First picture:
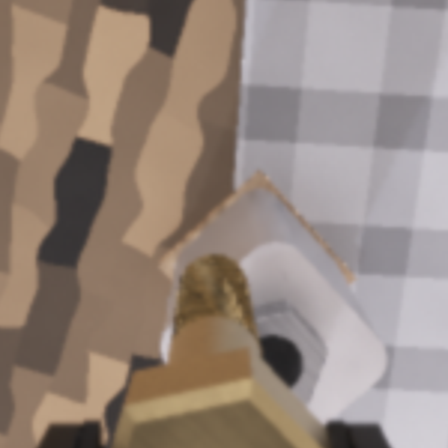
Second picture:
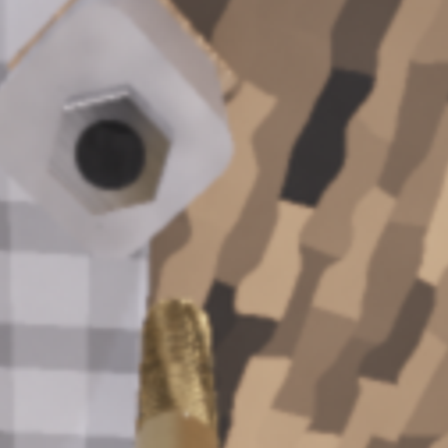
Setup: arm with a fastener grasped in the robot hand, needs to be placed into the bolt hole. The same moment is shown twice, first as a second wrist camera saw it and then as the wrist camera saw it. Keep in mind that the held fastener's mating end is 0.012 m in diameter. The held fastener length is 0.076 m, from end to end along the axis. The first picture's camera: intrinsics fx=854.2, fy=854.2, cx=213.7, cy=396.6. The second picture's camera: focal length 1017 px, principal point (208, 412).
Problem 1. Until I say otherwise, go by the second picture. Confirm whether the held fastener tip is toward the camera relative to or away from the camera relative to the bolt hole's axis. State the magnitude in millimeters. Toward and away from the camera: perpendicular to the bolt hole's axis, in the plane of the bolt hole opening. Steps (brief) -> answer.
The second picture: tip at (175, 327), bolt hole at (110, 155)
The first picture: tip at (214, 288), bolt hole at (271, 365)
Let g be the gap along the axis, d the offset away from the second picture's camera, and s the offset to the right in the second picture
s ≈ 14.2 mm
In the second picture it looks 25.7 mm out along the axis: 0.25 g + 0.96 d - 0.14 s = 25.7
In the first picture it looks -14.5 mm out along the axis: 0.35 g - 0.89 d - 0.28 s = -14.5
Solving: g = 26.0 mm, d = 22.1 mm
Answer: Away, 22.1 mm

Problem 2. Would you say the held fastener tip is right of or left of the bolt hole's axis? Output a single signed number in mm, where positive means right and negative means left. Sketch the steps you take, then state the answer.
Tip at (175, 327), bolt hole at (110, 155)
Gap along the axis ≈ 26.1 mm
Pushed straight in, it lands at (175, 274)
Its miss has a component of 75.1 px right
Scale that way ≈ 5.27 px/mm
Offset = 75.1 / 5.27 = 14.3 mm
Answer: 14.3

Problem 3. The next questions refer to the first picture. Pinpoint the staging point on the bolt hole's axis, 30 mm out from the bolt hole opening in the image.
(282, 425)

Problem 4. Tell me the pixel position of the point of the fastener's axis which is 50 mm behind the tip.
(214, 391)

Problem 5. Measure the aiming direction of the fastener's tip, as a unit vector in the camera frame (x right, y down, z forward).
[0.00, -0.35, 0.94]

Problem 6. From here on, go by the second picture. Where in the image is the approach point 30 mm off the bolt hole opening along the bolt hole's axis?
(99, 202)

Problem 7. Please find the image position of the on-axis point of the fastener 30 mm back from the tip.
(175, 413)

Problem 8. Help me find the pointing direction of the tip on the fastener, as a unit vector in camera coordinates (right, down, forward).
[-0.03, -0.50, 0.87]

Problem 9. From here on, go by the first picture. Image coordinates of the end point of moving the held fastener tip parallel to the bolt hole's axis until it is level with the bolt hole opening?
(213, 253)

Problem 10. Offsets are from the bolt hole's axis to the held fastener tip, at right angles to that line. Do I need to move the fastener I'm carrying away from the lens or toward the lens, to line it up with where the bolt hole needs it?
I need to move it away from the lens.

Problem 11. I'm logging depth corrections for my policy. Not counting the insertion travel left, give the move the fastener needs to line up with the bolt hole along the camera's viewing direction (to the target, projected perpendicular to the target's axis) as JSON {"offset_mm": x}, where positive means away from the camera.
{"offset_mm": 24.7}
